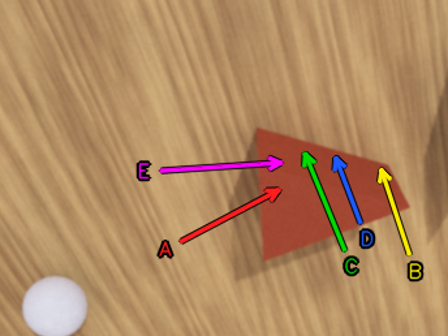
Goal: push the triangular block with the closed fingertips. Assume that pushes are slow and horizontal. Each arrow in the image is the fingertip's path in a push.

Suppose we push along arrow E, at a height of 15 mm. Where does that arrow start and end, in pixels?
From [161, 170] to [280, 162]

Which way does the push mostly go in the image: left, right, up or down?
right

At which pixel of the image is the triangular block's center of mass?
[305, 190]

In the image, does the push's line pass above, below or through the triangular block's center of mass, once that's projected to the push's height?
Above it

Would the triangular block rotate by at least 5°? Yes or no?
Yes
